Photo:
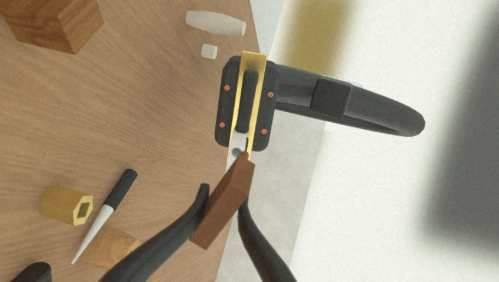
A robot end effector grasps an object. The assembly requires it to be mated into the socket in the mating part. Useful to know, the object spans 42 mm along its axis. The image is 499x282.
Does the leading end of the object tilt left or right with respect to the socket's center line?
right

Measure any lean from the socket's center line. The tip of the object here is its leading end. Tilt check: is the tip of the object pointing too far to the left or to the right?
right

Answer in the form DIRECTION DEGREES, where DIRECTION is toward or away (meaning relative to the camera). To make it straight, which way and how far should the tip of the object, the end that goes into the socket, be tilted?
away 4

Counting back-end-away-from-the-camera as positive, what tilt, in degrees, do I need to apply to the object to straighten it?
-4 degrees

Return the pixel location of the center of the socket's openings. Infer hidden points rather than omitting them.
(233, 172)

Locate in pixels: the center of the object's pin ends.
(232, 170)

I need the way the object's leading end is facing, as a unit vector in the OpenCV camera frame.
[0.11, -0.37, 0.92]

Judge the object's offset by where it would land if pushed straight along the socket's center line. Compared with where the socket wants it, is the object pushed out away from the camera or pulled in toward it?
Pulled in

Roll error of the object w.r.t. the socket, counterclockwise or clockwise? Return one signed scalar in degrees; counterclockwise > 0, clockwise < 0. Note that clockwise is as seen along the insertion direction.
-24

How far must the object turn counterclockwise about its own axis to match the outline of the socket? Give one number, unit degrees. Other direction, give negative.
24

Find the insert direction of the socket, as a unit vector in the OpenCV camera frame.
[0.03, -0.32, 0.95]

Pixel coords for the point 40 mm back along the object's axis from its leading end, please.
(218, 215)

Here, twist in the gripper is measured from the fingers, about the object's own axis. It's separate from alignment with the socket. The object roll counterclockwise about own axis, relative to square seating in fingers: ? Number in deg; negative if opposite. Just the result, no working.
-29

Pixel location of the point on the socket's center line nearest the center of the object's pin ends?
(232, 178)
